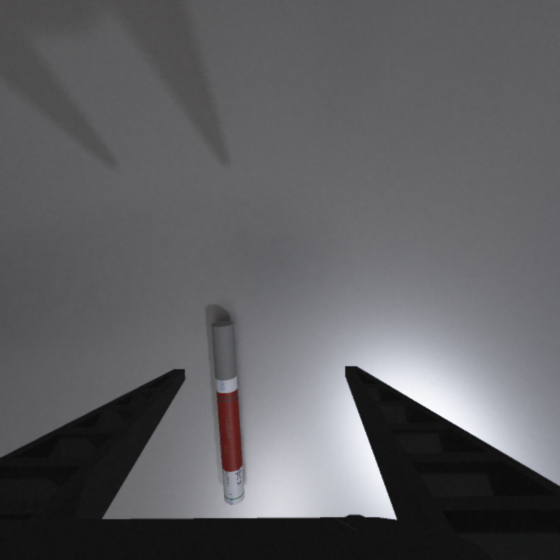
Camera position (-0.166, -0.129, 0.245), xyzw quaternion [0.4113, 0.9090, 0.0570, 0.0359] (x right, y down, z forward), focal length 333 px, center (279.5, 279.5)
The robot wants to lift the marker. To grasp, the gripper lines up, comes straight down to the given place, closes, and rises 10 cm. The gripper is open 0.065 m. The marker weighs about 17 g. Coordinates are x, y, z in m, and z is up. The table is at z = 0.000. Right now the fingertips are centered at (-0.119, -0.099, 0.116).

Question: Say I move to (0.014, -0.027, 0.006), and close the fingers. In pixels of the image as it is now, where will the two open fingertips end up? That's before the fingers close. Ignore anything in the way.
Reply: (191, 492) and (272, 491)

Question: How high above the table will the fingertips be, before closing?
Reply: 0.006 m

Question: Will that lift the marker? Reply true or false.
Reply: true

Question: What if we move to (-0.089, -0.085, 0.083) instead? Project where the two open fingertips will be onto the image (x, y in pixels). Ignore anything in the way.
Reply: (187, 406) and (313, 404)

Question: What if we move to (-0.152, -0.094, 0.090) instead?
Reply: (252, 307) and (390, 304)
